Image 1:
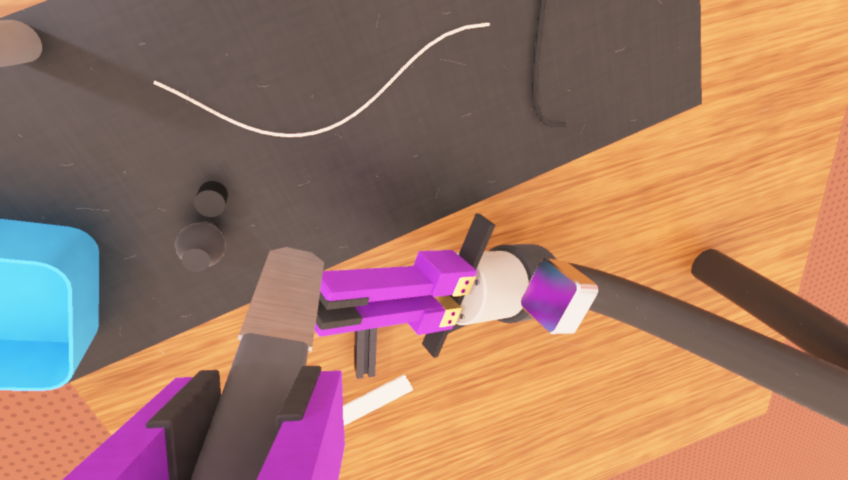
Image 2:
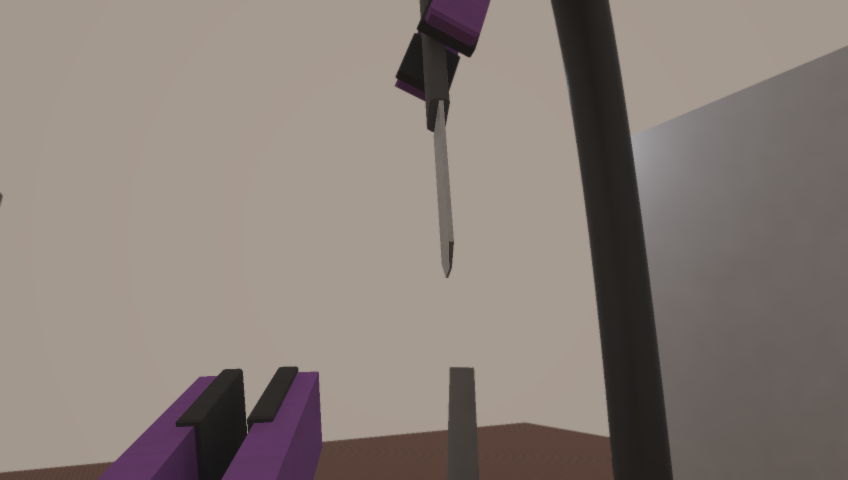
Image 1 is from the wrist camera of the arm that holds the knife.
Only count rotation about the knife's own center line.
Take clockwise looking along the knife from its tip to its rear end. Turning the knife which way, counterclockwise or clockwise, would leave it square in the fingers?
clockwise
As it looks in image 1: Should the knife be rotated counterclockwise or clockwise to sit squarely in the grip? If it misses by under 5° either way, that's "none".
counterclockwise
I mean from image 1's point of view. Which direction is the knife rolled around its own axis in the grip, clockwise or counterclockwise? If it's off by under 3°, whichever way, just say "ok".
clockwise
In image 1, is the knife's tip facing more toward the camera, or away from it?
away
